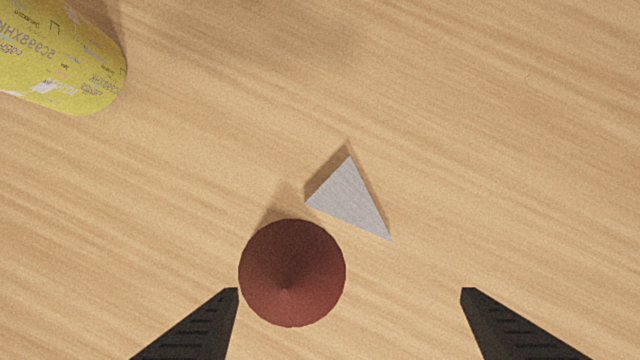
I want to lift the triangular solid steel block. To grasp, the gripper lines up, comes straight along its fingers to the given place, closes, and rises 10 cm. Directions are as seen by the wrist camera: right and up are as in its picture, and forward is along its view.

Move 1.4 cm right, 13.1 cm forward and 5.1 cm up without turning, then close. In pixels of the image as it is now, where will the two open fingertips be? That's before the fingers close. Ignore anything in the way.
(300, 162) and (410, 162)

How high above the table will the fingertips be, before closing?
2.0 cm

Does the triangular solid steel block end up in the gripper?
No

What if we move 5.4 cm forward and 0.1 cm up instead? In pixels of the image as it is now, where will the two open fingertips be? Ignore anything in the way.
(262, 258) and (418, 258)

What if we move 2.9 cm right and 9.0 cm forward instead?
(323, 247) and (453, 247)
